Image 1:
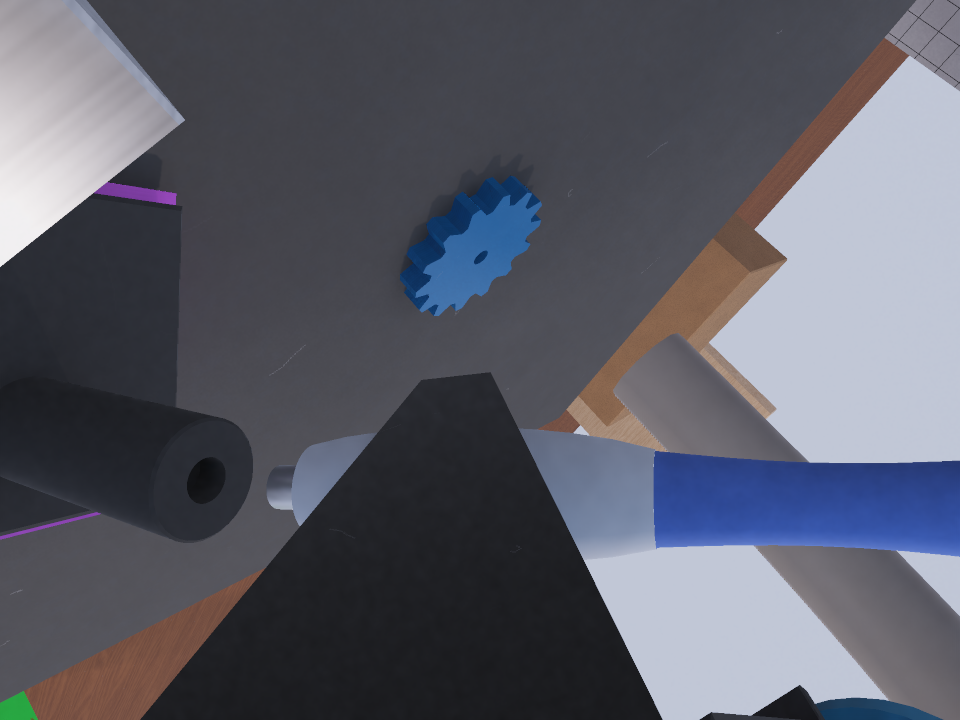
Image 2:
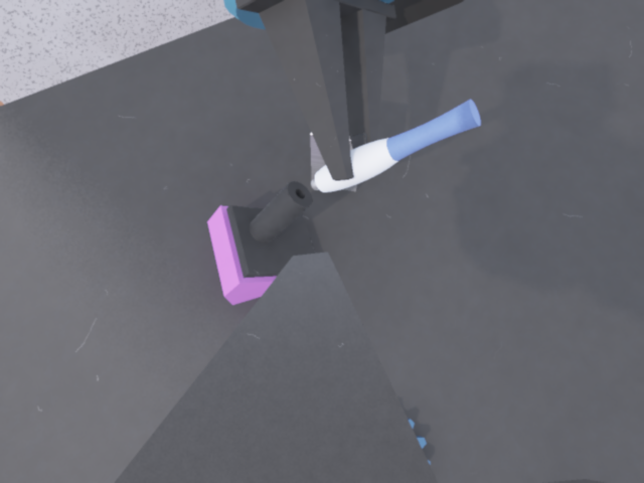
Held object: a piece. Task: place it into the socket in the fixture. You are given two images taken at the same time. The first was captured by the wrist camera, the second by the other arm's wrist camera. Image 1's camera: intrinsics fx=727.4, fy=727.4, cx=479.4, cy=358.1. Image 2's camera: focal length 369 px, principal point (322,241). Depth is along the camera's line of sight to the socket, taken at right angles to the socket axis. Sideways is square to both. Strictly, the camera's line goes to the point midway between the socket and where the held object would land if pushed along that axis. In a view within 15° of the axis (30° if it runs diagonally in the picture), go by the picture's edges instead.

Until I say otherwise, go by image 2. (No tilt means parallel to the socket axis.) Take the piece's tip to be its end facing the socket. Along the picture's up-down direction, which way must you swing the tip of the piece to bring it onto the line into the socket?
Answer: Downward
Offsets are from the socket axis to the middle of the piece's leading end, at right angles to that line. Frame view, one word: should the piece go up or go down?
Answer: up
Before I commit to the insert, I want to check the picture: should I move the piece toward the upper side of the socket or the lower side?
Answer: Move it toward the upper side in the picture.
